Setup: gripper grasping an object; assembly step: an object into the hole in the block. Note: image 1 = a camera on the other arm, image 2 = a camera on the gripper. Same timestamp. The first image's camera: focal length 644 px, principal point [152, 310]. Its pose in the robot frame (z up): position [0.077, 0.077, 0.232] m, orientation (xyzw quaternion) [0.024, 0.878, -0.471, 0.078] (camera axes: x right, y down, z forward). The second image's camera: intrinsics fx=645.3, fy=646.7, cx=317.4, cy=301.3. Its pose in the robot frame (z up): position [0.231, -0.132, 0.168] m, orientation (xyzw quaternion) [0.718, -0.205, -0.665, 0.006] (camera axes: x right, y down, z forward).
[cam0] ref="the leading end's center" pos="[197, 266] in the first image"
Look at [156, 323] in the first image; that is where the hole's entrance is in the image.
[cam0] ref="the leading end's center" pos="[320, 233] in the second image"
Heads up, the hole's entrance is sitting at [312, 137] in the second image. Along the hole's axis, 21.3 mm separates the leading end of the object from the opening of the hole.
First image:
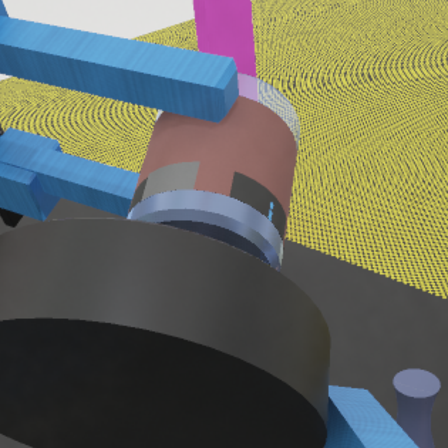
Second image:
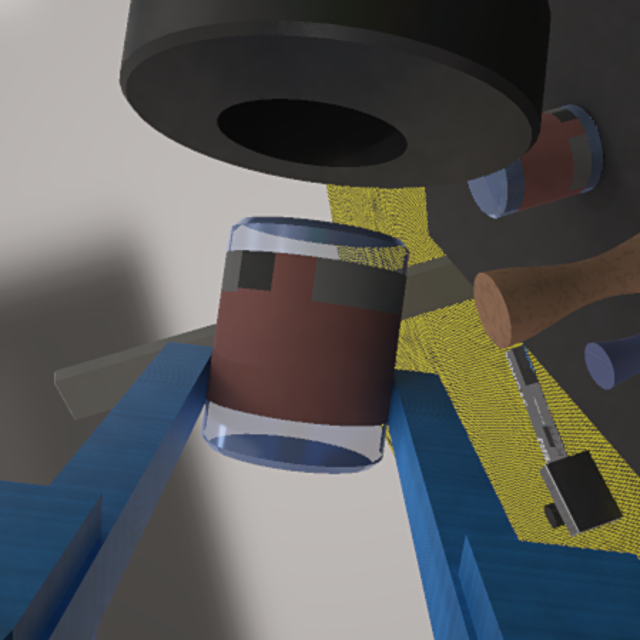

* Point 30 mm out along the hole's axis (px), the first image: [175, 229]
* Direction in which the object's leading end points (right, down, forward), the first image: [-0.21, 0.85, -0.47]
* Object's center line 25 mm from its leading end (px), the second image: [307, 334]
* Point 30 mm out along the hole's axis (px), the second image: [296, 262]
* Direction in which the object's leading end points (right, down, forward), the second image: [0.13, -0.99, 0.03]
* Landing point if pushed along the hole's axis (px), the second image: [331, 149]
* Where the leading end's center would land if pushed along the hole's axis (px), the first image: [186, 335]
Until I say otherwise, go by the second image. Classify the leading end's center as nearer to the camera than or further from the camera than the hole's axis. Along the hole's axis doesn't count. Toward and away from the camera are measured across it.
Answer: Further
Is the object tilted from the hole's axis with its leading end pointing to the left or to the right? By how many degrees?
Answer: 1 deg right
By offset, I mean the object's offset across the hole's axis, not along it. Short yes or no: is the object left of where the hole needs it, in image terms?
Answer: No
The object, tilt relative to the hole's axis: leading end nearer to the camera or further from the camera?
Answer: Nearer
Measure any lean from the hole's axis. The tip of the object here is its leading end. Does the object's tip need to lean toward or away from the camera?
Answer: It needs to lean away from the camera.
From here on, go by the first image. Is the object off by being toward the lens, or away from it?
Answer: Away from the lens, 3 mm.
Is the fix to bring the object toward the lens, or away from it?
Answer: Toward the lens, 3 mm.
